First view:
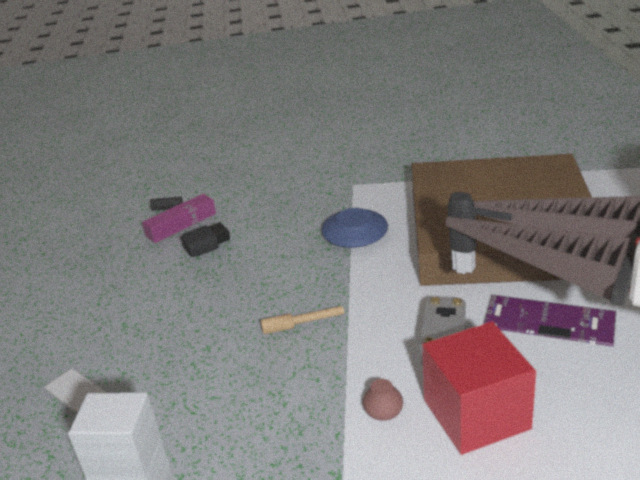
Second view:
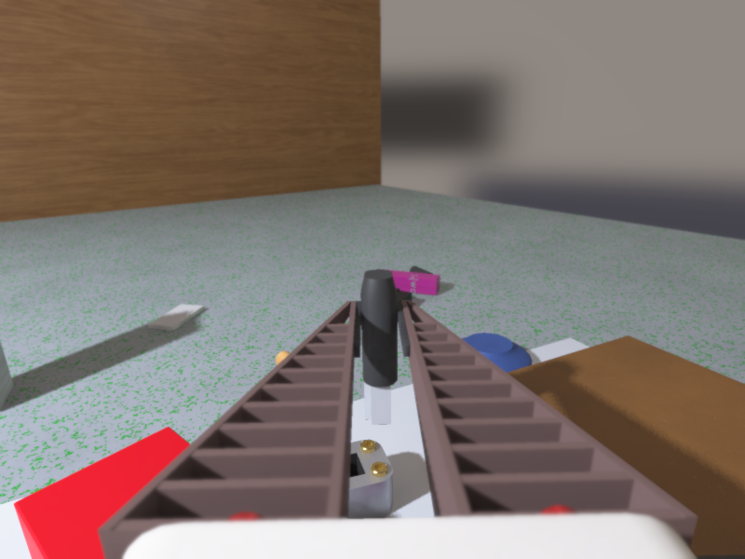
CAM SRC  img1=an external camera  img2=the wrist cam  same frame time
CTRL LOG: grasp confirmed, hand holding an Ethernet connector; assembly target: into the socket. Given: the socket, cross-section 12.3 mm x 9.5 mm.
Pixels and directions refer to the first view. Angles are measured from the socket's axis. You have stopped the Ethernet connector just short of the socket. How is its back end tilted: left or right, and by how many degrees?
Left, 2.5°
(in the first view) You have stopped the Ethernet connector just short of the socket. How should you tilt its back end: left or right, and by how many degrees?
Right, 2.5°
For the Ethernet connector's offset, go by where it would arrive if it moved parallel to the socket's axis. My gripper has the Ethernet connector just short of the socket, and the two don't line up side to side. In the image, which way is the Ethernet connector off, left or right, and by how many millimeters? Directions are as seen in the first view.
Right, 11.3 mm
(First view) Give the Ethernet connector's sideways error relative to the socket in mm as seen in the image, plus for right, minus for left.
+11.3 mm
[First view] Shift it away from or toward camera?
Toward
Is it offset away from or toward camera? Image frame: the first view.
Away
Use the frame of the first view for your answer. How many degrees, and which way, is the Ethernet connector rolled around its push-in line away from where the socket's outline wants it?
17.0° clockwise.
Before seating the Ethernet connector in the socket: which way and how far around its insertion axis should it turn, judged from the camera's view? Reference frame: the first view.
counterclockwise 17.0°
